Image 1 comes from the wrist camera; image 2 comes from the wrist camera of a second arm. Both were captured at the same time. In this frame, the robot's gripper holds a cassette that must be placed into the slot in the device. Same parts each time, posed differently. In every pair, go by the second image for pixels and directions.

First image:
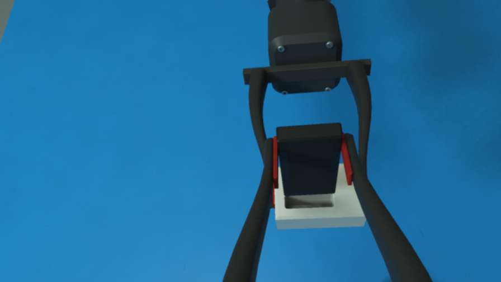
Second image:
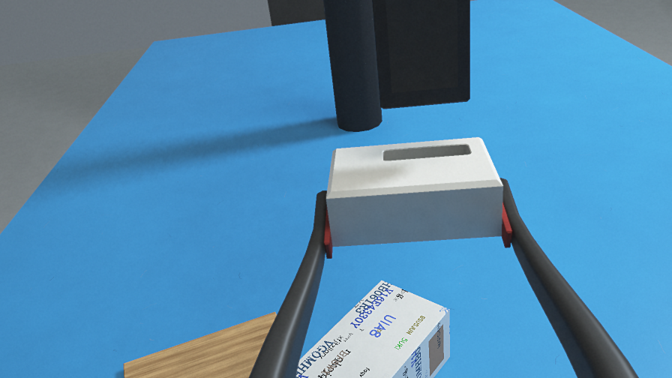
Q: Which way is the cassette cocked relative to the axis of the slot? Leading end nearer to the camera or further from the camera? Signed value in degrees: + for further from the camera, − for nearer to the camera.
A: 0
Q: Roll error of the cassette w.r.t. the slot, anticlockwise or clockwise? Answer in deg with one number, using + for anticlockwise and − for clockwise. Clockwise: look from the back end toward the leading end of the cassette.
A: 0

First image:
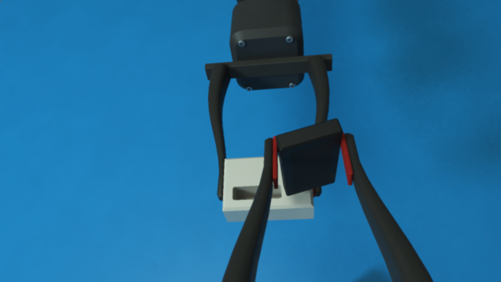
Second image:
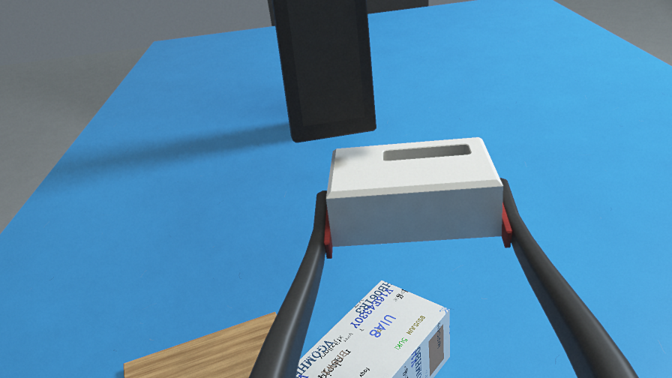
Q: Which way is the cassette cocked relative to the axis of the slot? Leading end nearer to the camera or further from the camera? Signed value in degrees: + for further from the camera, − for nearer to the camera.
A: -5
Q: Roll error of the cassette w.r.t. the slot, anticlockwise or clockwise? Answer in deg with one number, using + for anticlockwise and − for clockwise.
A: 14
